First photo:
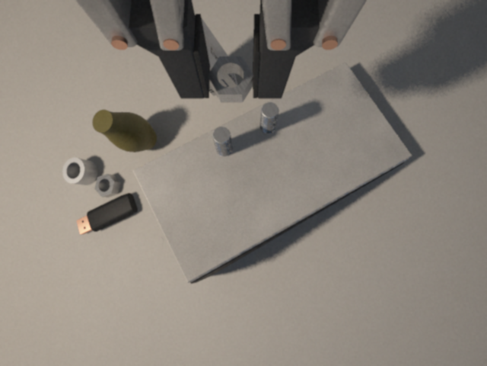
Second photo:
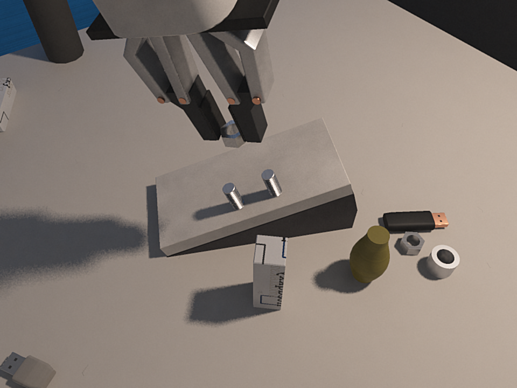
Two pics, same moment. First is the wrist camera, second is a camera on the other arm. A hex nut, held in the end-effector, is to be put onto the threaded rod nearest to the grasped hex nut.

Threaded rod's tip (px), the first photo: (221, 134)
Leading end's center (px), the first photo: (232, 84)
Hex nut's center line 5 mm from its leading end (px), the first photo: (231, 79)
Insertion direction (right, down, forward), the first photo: [0.00, 0.25, 0.97]
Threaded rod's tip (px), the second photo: (267, 174)
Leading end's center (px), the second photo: (236, 138)
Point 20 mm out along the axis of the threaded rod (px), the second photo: (259, 156)
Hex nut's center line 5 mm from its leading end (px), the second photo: (234, 133)
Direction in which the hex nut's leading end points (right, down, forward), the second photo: [0.23, 0.63, 0.74]
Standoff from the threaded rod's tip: 43.6 mm
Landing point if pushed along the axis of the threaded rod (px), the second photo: (256, 178)
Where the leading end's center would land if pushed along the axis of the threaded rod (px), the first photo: (235, 126)
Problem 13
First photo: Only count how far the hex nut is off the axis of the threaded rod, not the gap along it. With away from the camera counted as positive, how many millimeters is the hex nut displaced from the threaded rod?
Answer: 3.5 mm
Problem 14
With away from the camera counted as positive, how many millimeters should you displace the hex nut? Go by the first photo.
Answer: -3.5 mm
